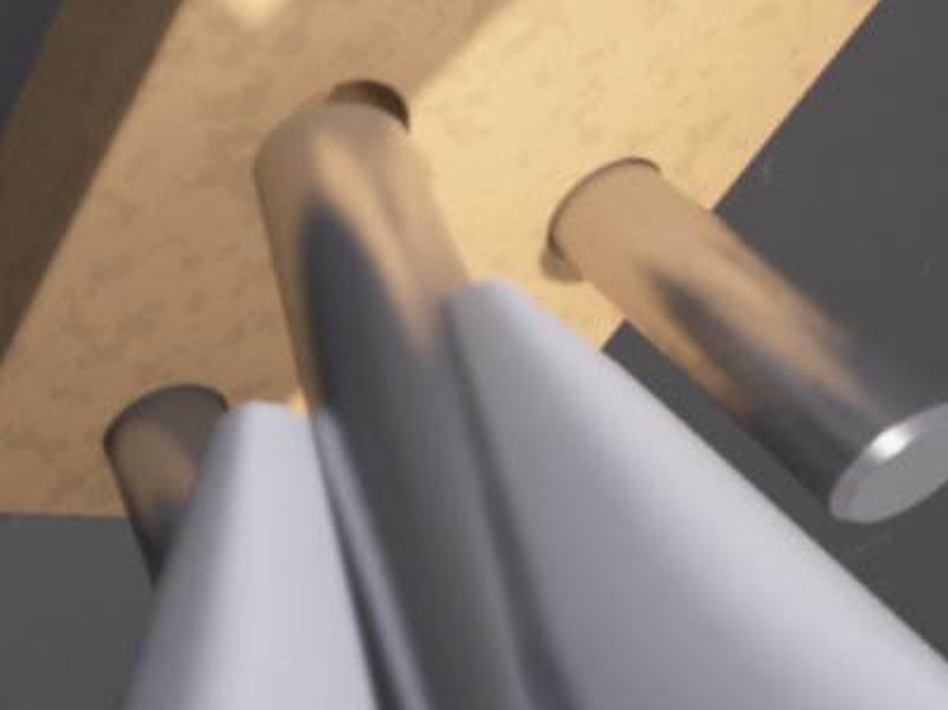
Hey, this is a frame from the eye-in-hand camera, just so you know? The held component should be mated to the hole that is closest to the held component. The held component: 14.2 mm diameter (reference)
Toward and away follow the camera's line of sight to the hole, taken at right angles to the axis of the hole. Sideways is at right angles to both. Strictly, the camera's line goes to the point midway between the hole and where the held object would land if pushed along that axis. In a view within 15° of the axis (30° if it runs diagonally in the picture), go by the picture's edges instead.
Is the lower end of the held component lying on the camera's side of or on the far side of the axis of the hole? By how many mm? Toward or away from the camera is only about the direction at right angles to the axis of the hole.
camera's side, 4.3 mm
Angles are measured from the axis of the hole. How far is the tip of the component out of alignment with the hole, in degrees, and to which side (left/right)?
16 degrees, right
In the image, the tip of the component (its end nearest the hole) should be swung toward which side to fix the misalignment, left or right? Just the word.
left
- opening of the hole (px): [340, 146]
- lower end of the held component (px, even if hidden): [329, 156]
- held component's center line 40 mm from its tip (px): [493, 653]
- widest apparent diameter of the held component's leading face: 138 px
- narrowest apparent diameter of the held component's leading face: 96 px
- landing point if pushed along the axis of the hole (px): [308, 131]
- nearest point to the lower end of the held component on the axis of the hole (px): [362, 171]
